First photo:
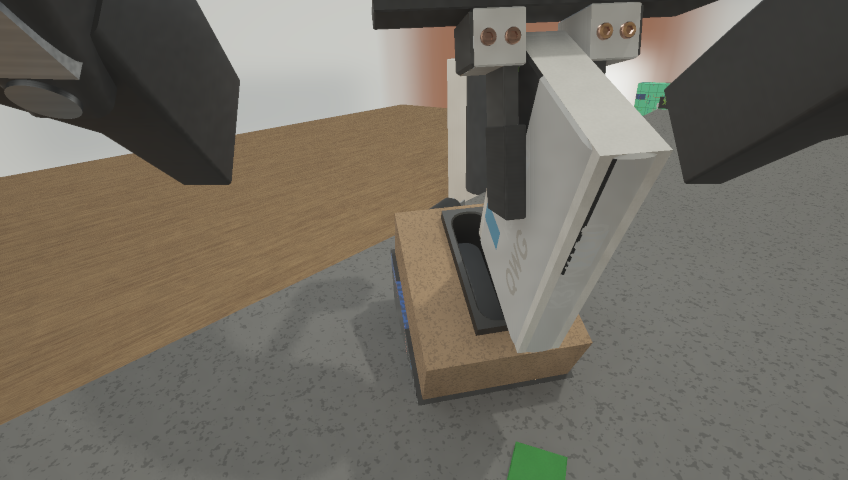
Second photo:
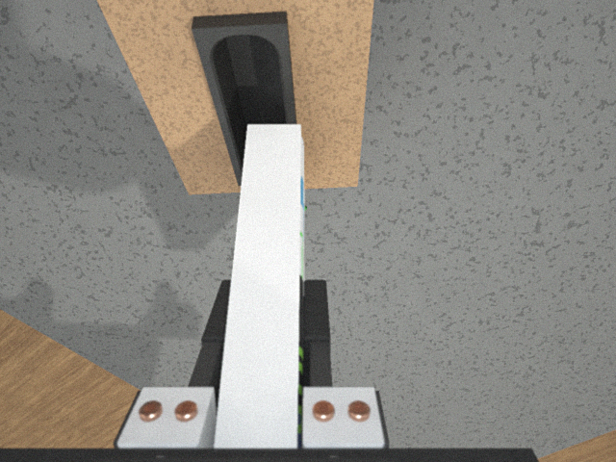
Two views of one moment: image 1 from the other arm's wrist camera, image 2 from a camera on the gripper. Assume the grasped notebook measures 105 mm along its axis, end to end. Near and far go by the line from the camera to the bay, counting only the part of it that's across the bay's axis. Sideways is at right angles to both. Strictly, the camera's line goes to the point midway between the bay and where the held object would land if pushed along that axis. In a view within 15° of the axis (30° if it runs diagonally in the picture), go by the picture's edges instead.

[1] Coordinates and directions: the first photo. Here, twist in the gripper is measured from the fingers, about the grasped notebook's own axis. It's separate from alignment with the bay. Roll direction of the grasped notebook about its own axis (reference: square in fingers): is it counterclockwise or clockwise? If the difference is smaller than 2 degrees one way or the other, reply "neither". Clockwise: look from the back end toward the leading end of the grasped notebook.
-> neither
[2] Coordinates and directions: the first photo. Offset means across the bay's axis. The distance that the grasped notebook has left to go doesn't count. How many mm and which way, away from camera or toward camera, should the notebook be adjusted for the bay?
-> 19 mm away from the camera.
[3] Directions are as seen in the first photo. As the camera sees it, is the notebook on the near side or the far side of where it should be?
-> the near side
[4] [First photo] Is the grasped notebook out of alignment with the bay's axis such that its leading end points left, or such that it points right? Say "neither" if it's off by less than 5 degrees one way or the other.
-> neither
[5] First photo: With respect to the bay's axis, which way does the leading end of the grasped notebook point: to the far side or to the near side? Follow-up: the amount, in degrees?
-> near side, 1 degree
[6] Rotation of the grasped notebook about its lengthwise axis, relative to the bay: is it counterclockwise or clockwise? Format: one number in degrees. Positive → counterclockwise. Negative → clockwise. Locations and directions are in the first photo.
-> -3
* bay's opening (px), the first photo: (483, 260)
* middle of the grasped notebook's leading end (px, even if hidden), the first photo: (514, 284)
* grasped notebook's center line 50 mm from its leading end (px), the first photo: (537, 212)
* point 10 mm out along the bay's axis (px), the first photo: (486, 248)
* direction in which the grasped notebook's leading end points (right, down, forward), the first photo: [-0.02, 0.66, 0.75]
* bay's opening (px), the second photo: (257, 121)
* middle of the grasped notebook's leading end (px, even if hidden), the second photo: (279, 187)
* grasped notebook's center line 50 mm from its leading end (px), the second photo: (275, 296)
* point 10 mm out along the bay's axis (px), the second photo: (256, 140)
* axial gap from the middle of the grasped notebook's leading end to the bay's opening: 13 mm
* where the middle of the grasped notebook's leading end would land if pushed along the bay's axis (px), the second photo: (279, 164)
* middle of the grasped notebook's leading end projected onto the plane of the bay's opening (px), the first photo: (509, 298)
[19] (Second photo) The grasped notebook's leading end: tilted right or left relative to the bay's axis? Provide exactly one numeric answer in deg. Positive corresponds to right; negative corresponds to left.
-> 2
